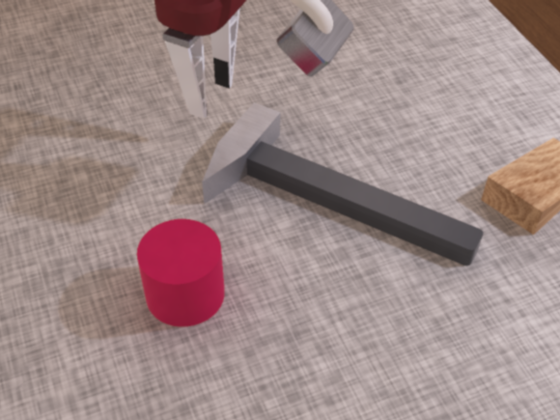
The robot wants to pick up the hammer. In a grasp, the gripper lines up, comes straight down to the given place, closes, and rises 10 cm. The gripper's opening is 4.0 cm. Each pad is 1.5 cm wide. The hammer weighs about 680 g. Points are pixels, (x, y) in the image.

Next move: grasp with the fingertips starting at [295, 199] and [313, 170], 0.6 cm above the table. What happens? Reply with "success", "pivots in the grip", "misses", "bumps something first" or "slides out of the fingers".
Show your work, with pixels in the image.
Way in: clear.
The fingers overlap it by 1.6 cm from their tips.
Width at the pads: 2.8 cm
Once gripped, the pads press on it about 5° from head-on.
Weight: about 680 g
Center of mass: [255, 153], 5.6 cm horizontally from the middle of where it's gripped
That's more twist than the pads can resist.
Answer: pivots in the grip
